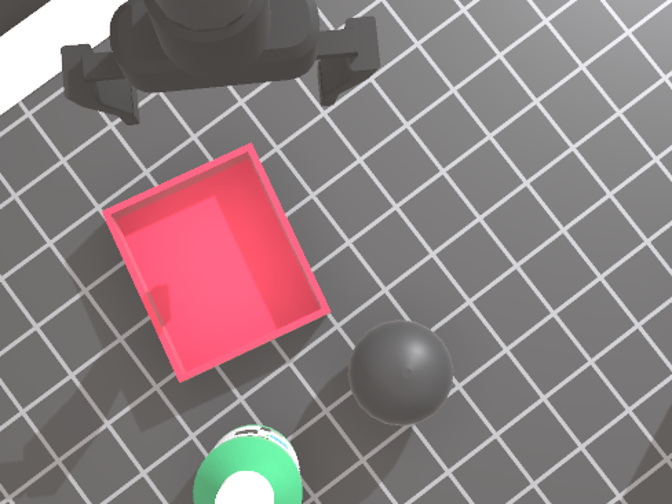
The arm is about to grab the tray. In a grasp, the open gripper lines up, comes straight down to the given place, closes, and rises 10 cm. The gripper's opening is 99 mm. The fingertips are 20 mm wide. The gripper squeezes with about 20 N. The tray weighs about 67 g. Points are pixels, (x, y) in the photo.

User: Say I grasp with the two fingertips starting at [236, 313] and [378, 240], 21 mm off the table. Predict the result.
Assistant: It's held firmly, and lifts cleanly.
